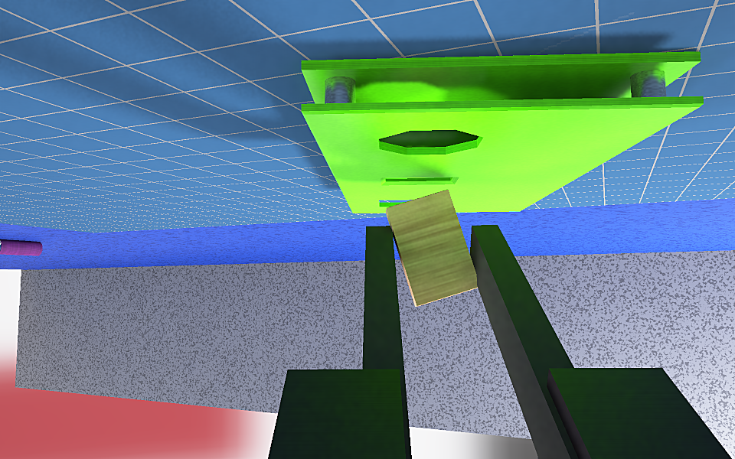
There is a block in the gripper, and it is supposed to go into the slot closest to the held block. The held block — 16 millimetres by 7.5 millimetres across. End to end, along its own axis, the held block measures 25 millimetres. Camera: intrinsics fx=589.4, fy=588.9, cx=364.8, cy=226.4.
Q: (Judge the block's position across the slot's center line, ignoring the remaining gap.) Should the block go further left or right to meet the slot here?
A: right
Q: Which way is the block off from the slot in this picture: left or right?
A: left
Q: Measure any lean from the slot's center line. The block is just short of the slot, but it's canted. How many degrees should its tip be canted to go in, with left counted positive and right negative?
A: -16.7°
